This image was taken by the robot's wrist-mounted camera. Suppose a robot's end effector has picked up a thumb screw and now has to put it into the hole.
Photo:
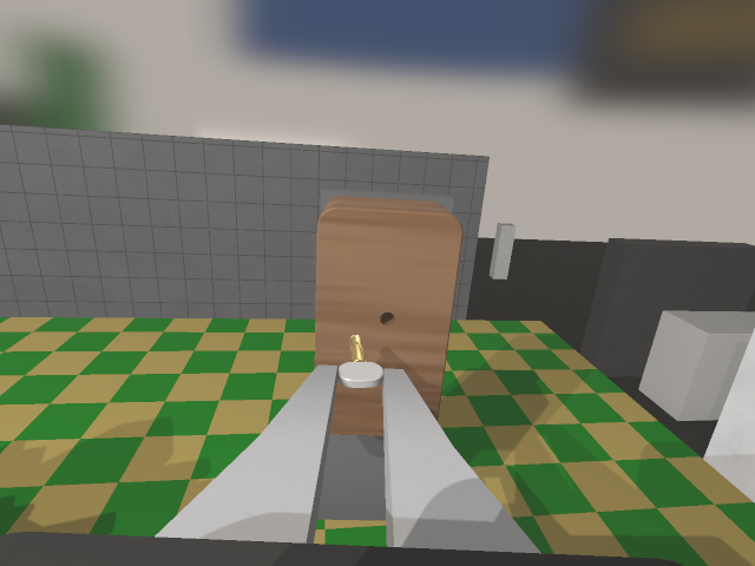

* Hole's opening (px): (387, 318)
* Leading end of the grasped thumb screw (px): (355, 339)
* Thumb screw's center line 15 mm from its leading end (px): (359, 367)
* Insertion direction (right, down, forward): [-0.03, -0.33, 0.94]
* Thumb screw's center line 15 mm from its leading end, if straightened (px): (354, 364)
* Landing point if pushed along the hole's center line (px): (356, 324)
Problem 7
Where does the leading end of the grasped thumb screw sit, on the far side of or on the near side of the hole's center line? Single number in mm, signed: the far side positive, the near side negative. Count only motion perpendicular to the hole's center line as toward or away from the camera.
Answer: 1.6
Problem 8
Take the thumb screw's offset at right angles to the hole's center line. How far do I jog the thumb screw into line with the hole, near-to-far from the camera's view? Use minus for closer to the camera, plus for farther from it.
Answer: -1.6 mm
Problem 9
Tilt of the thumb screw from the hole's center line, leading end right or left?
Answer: Left
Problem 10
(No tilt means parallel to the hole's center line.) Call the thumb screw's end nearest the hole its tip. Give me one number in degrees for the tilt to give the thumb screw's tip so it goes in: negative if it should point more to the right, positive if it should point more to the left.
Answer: -5°
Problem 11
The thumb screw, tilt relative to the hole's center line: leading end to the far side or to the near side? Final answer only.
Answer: Near side
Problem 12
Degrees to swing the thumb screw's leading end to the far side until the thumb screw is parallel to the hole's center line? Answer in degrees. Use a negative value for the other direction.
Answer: 4
